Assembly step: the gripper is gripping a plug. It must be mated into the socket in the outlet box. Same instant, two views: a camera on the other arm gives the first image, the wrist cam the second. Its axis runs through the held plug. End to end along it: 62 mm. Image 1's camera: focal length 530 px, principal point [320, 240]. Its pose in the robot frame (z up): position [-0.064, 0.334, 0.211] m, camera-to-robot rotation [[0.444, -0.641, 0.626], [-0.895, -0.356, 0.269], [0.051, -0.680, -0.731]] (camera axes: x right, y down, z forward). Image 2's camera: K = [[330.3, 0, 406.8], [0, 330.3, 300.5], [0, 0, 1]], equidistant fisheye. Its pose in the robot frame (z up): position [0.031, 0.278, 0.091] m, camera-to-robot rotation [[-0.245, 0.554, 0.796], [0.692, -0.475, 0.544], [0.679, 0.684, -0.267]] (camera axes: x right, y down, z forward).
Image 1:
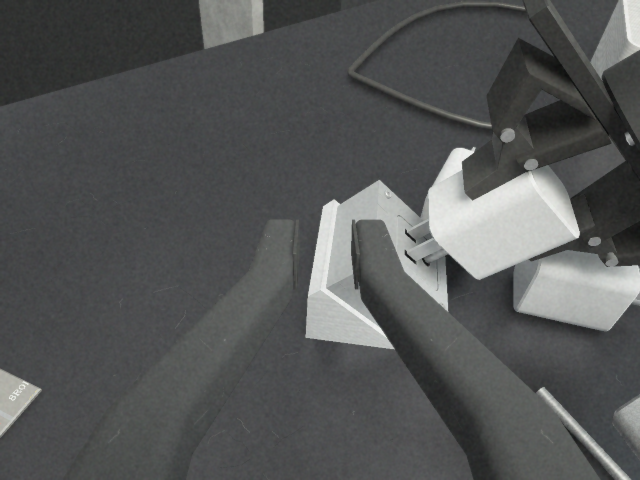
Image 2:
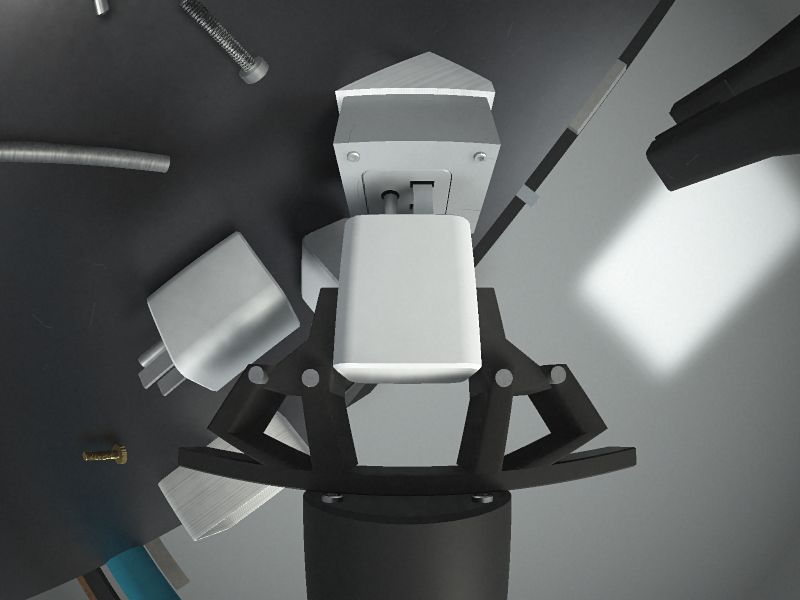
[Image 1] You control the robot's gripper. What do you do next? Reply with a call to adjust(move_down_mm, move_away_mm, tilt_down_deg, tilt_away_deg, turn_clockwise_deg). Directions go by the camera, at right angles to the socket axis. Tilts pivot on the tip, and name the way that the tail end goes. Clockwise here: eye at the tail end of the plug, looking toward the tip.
adjust(0.3, -0.1, 0, 0, 0)
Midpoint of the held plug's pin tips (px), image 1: [417, 251]
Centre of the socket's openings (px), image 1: [417, 252]
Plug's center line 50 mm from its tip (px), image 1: [521, 200]
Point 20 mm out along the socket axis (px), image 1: [455, 233]
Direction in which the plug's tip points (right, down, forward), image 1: [-0.71, 0.42, 0.57]
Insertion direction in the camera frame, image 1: [-0.71, 0.42, 0.57]
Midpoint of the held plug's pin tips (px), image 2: [407, 196]
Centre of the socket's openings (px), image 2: [406, 195]
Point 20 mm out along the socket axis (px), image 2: [407, 243]
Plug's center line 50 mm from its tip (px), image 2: [407, 334]
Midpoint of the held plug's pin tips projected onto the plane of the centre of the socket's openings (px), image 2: [407, 196]
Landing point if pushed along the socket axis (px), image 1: [417, 252]
